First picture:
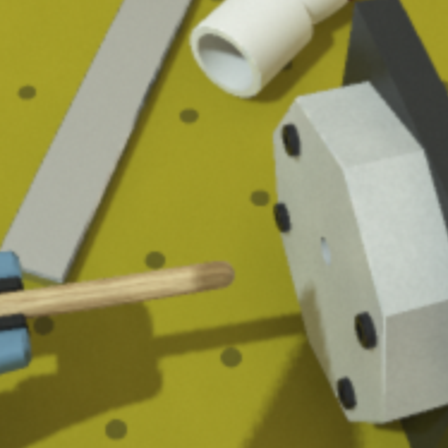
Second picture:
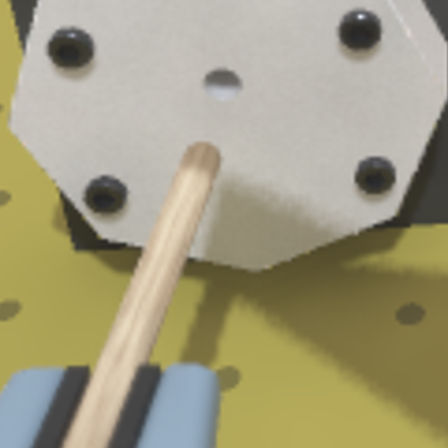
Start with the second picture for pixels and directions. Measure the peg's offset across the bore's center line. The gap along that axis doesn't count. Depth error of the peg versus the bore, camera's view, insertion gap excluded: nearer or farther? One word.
nearer
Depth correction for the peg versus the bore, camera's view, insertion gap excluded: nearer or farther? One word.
farther
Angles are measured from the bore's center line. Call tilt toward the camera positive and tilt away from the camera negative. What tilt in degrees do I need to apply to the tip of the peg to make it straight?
-2°
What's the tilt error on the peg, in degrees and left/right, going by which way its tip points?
4° right
